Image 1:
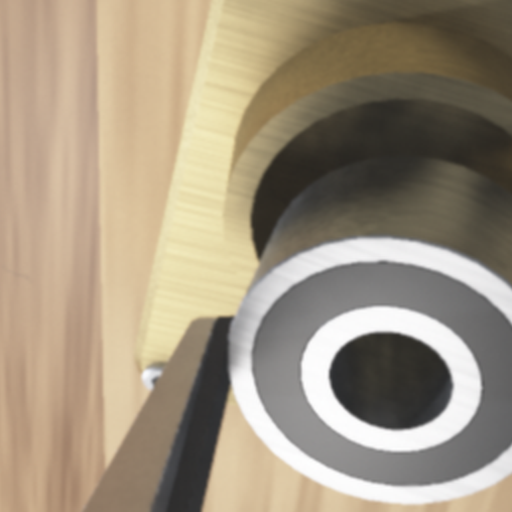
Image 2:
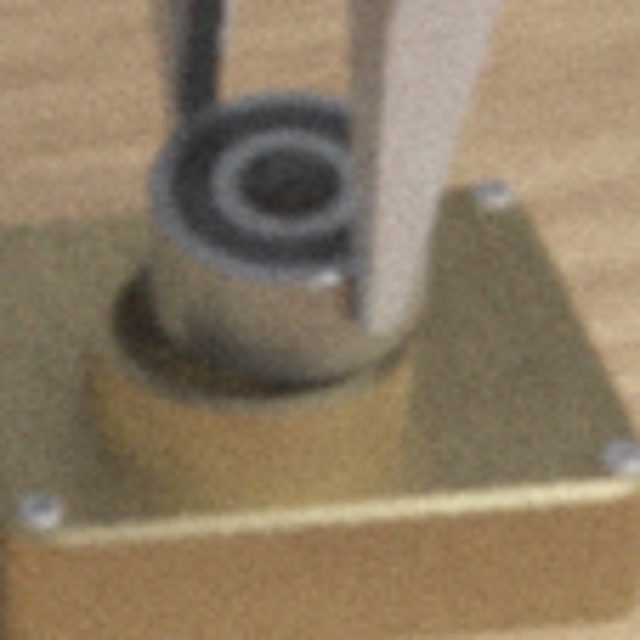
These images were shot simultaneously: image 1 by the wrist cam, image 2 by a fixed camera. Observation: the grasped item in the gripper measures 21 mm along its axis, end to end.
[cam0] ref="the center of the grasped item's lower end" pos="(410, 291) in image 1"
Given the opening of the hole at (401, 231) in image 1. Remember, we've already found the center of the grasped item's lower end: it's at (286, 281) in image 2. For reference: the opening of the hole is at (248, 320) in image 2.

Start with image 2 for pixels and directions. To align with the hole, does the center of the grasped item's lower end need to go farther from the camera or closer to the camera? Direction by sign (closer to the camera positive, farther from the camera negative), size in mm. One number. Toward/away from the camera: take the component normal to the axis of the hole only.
4.9

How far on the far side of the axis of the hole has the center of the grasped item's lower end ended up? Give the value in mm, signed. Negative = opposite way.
4.9

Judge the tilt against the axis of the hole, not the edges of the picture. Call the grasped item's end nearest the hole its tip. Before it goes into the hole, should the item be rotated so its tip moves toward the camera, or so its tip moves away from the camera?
It should be rotated so its tip moves toward the camera.

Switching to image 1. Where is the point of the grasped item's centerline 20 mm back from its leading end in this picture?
(391, 378)

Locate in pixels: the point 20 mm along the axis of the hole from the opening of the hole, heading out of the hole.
(406, 329)

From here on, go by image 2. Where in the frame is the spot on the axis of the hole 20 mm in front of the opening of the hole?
(253, 210)

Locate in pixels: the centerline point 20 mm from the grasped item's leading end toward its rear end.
(288, 187)

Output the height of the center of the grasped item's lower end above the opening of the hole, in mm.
4.4 mm

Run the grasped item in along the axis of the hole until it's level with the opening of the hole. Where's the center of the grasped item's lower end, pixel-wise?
(285, 304)

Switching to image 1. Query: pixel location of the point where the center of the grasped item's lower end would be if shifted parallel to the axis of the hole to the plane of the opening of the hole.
(409, 271)
